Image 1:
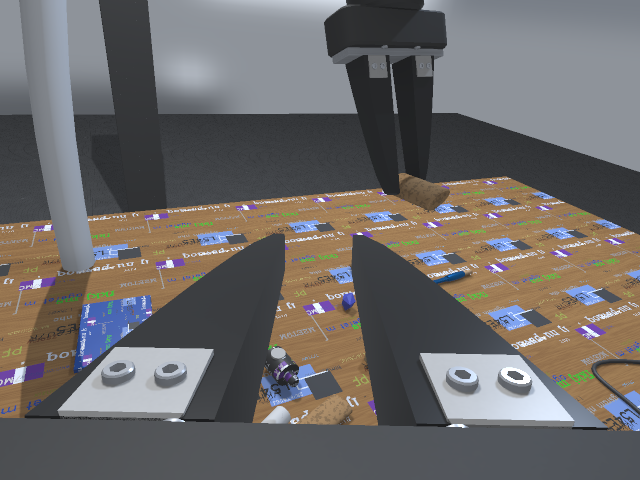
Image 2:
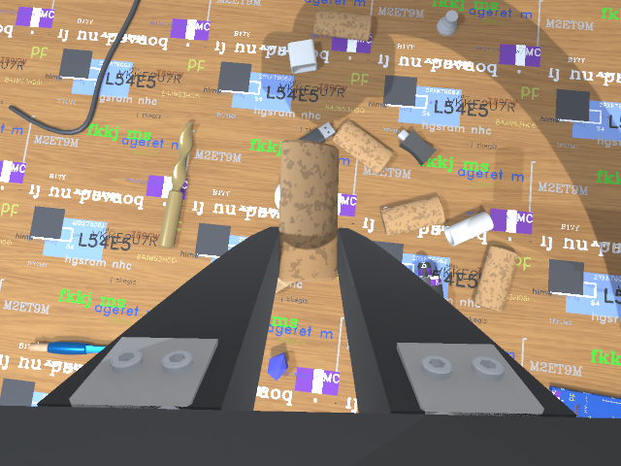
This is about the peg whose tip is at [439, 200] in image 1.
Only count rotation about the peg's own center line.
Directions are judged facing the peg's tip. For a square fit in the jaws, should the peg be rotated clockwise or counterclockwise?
Clockwise
